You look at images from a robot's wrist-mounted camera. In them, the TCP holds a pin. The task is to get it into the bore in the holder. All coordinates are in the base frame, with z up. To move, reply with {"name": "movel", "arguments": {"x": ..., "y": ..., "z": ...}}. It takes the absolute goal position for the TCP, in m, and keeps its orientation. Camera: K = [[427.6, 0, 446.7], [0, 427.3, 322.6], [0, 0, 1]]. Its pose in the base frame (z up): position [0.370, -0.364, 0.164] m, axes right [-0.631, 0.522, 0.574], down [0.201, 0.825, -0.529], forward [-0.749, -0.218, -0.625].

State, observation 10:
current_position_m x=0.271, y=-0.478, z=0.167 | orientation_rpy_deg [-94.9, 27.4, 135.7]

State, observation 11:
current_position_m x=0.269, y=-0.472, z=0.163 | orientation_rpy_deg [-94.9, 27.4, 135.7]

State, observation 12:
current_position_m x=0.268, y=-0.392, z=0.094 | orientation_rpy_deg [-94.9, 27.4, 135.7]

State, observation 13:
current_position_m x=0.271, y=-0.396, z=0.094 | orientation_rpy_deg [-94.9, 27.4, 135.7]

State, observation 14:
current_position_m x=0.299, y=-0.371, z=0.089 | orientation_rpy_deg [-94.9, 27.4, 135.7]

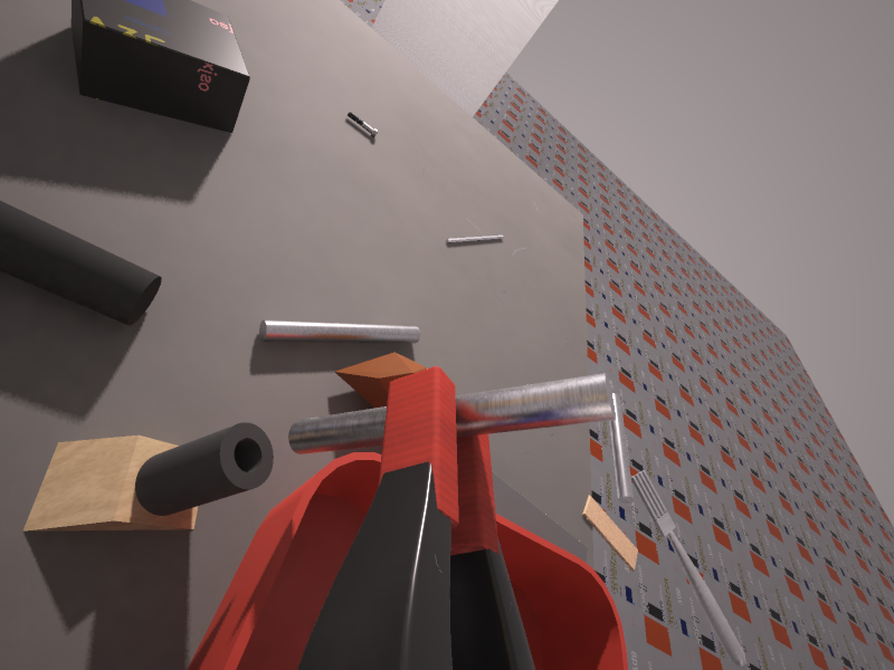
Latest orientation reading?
[-94.9, 27.4, 135.7]

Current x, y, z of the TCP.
x=0.299, y=-0.371, z=0.089

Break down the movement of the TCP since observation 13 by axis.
x=0.028, y=0.025, z=-0.005
